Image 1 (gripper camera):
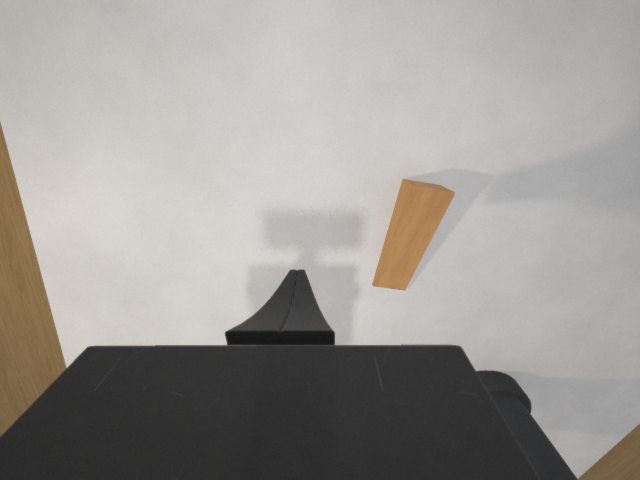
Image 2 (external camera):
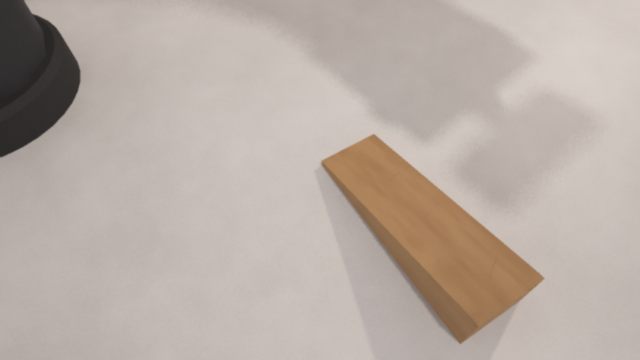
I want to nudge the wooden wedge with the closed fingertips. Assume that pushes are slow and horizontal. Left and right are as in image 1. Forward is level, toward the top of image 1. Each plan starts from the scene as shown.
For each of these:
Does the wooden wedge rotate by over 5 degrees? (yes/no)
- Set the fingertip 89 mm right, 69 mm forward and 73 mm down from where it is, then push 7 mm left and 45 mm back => no
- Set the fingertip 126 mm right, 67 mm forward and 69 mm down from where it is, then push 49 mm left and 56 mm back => yes
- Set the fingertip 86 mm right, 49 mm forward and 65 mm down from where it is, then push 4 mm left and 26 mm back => no
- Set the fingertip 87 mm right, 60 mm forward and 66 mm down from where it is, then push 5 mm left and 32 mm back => no
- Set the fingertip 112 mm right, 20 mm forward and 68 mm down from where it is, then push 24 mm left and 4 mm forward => yes
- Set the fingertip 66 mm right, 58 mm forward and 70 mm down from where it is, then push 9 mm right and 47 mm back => no
